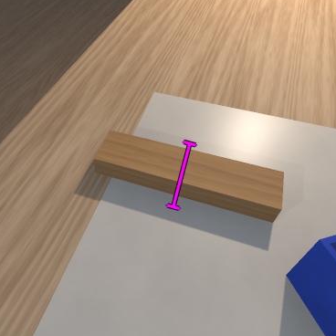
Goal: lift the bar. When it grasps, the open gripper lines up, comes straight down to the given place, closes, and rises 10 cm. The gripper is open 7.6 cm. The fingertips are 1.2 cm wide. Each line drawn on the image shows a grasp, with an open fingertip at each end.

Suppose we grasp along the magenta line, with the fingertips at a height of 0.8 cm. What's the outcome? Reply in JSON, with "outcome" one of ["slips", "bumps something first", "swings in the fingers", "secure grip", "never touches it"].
{"outcome": "secure grip"}
